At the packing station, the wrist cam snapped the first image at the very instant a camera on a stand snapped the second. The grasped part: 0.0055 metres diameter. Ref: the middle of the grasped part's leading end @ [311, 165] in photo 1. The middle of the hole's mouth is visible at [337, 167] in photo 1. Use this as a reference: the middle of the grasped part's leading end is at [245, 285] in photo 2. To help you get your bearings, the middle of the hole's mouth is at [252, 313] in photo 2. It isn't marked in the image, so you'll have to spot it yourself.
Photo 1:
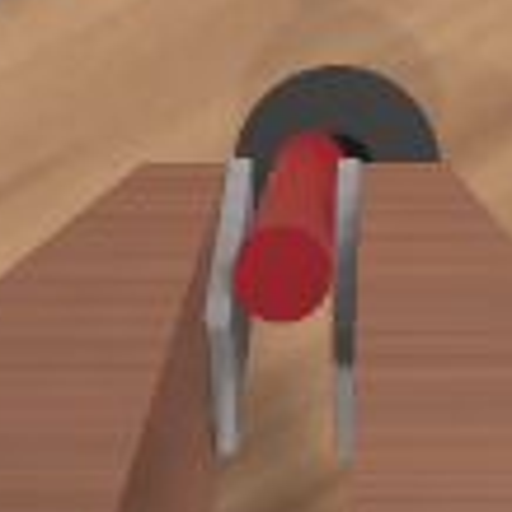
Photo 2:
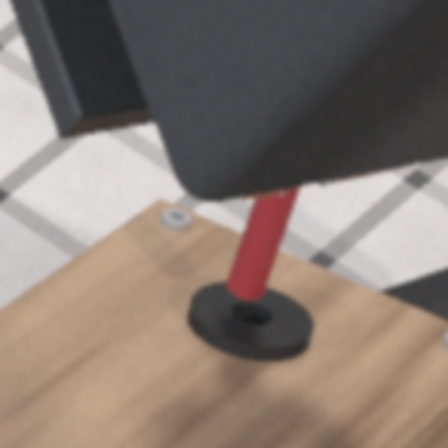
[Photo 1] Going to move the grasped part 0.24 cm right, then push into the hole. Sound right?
No. Tilt the grasped part's rear end 4° right and 12° up in the image, pivoting on its tip. Then make that move, and push it straight in.

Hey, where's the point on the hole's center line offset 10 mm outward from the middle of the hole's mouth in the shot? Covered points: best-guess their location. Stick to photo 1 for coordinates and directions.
[344, 161]

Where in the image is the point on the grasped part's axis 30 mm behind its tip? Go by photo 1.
[290, 241]

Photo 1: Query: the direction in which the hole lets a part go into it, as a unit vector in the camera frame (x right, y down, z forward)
[-0.08, 0.19, 0.98]

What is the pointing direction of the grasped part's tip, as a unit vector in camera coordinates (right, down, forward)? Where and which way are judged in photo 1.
[0.00, -0.01, 1.00]

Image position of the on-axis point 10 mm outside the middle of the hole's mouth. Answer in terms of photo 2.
[267, 250]

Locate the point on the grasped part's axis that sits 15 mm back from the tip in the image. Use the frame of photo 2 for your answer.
[273, 203]

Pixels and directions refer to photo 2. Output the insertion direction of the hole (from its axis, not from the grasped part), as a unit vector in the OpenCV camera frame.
[-0.18, 0.84, 0.51]

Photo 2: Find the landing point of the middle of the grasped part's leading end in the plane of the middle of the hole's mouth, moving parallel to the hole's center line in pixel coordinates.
[238, 315]

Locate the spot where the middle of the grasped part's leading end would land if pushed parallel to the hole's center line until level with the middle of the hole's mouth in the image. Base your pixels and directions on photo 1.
[309, 168]

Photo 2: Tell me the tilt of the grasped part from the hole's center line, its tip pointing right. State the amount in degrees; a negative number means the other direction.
-4
